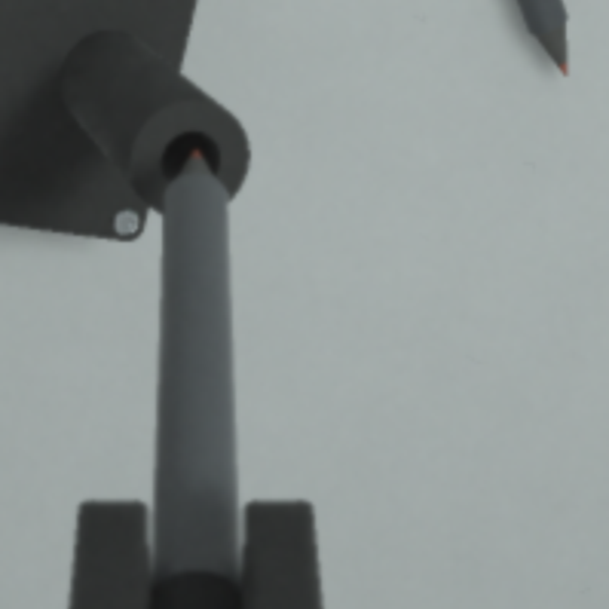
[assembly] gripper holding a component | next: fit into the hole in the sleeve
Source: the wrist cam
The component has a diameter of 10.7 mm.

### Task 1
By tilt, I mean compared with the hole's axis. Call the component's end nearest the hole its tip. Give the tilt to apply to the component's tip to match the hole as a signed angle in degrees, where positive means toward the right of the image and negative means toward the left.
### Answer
-16°
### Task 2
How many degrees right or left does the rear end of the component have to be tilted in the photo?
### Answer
16° right.
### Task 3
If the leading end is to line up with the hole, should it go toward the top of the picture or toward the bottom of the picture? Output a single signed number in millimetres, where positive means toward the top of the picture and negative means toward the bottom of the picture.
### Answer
-4
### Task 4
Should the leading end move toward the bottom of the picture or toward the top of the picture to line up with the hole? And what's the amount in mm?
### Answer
4 mm down
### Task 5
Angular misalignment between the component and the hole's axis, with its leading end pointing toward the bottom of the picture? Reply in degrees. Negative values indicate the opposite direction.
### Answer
-14
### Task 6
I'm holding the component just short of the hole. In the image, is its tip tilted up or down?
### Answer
Up
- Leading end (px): (195, 153)
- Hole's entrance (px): (191, 161)
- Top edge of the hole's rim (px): (191, 130)
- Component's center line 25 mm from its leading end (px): (195, 233)
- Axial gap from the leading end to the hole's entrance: 7 mm
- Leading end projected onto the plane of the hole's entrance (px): (184, 142)
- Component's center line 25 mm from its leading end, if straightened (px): (240, 195)
